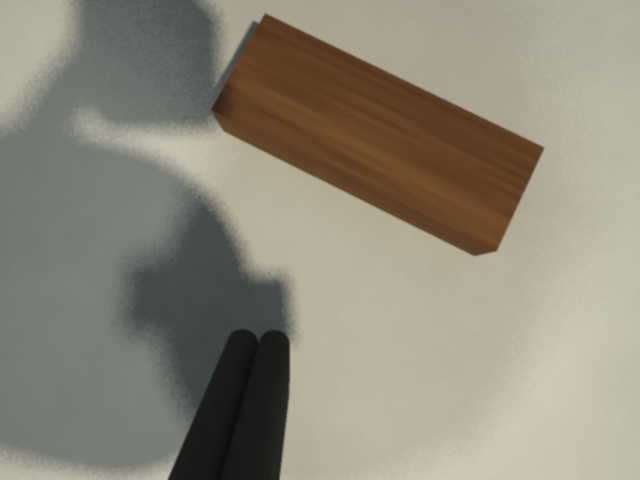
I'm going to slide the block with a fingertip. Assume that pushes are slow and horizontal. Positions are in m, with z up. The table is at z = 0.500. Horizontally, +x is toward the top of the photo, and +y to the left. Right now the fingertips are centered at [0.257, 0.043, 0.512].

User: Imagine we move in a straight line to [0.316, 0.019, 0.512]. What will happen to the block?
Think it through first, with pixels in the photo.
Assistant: The push goes from [259, 365] to [354, 139].
In the photo, it goes mostly up.
The center of mass is at [373, 139]. Projected to the push's height, it's at [375, 134].
The push's line passes left of the center of mass.
Pushing up, left of the center of mass, turns it clockwise.
Answer: It slides, and turns clockwise by about 15° (seen from above).

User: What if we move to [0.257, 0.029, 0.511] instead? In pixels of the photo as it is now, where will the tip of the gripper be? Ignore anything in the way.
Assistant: [317, 364]

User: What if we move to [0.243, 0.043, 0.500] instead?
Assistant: [264, 409]
